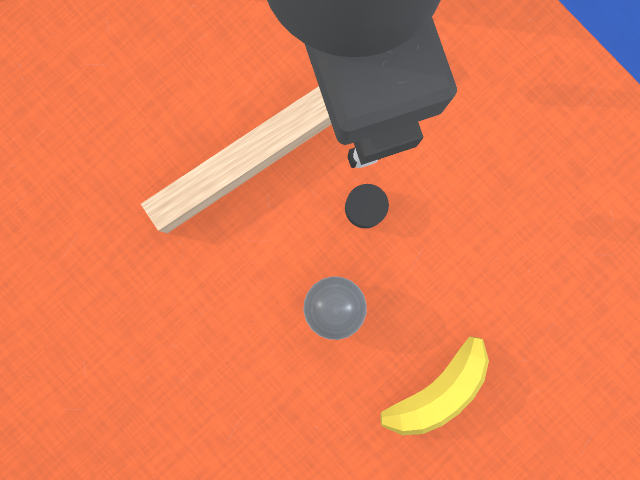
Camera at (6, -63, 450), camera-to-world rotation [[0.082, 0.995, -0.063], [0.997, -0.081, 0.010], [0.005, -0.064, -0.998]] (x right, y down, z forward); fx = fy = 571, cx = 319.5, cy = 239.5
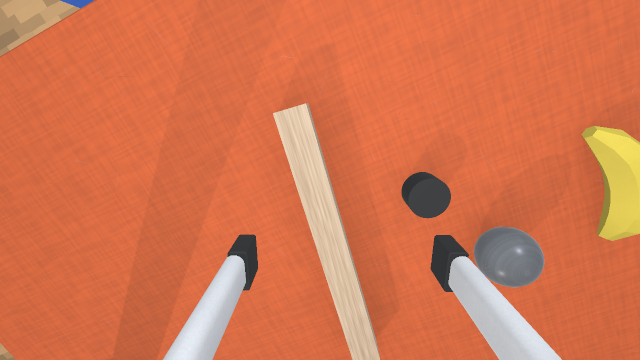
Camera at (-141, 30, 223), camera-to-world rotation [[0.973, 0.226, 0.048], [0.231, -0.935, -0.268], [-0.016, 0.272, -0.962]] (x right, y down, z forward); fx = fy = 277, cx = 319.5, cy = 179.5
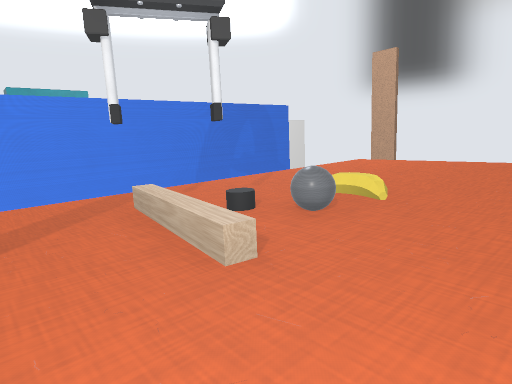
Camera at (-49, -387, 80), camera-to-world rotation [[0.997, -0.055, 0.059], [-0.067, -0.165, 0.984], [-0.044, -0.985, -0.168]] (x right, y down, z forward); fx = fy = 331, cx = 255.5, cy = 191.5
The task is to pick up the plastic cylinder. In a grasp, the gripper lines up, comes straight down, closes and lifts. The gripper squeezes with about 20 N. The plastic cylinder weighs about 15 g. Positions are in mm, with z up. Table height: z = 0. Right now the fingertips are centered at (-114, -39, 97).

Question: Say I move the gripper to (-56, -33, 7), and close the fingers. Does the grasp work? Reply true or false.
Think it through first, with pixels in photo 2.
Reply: Open fingertips: (352, 203) and (461, 203)
Their height above the table: 7 mm
Way in: clear.
The fingers overlap it by 13 mm from their tips.
Width at the pads: 32 mm
Once gripped, the pads press on it about 5° from head-on.
Weight: about 15 g
Center of mass: (425, 194), 9 mm horizontally from the middle of where it's gripped
The pads can hold that.
Answer: true
